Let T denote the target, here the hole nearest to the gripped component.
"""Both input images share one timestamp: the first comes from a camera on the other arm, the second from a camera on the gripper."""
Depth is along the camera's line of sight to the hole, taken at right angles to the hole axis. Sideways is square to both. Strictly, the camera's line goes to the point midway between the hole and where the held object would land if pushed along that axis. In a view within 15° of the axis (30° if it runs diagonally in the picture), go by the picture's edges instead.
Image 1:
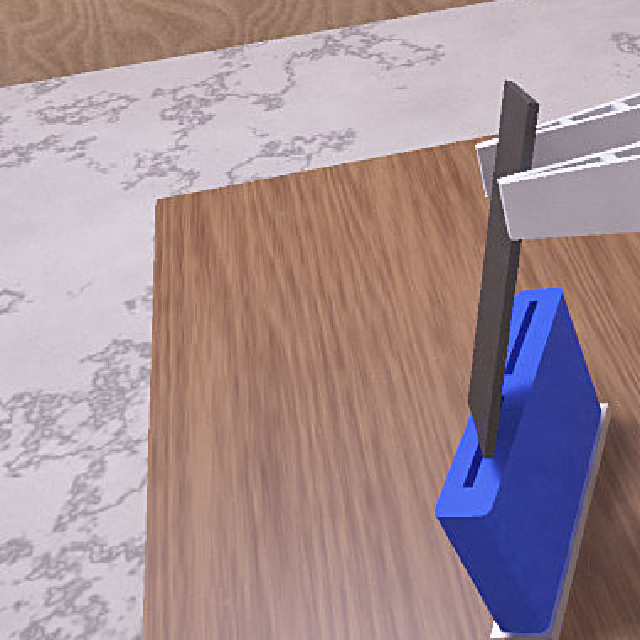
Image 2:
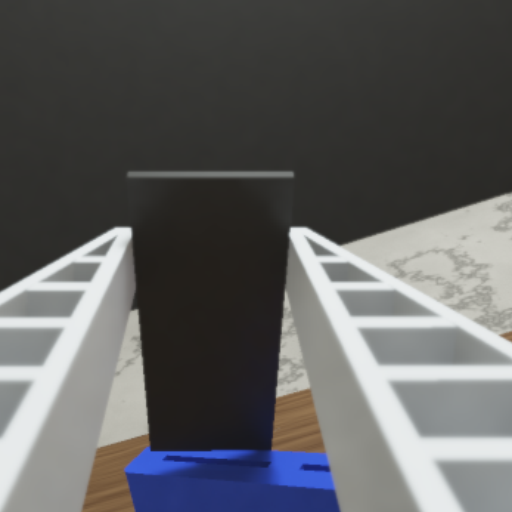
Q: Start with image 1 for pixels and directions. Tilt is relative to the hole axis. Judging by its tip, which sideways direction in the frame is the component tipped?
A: Left
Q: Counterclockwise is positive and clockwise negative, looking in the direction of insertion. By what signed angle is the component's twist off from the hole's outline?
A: +25°
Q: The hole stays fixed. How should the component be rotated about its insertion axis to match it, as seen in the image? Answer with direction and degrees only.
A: clockwise 25 degrees
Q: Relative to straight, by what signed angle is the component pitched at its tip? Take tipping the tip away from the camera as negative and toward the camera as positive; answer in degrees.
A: +10°
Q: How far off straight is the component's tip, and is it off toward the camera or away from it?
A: 10°, toward the camera
